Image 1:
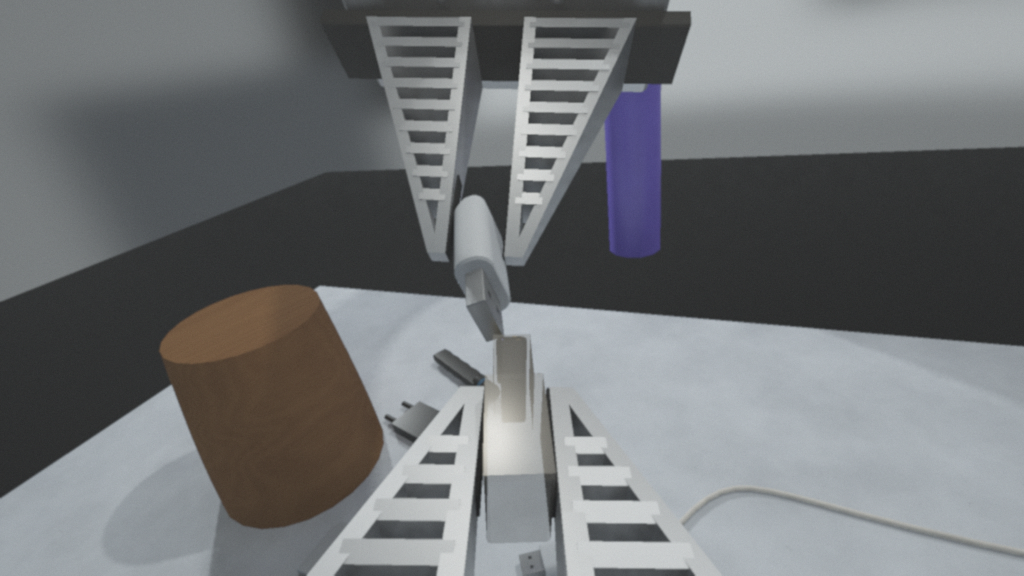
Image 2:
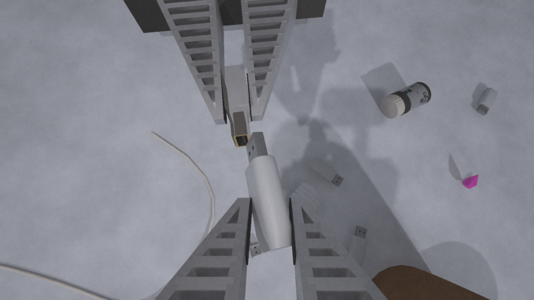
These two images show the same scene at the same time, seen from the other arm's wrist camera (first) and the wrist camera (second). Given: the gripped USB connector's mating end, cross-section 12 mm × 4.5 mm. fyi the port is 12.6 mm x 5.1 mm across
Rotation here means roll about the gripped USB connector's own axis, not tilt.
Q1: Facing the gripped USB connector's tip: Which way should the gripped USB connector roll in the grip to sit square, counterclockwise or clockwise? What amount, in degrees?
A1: clockwise, 19 deg
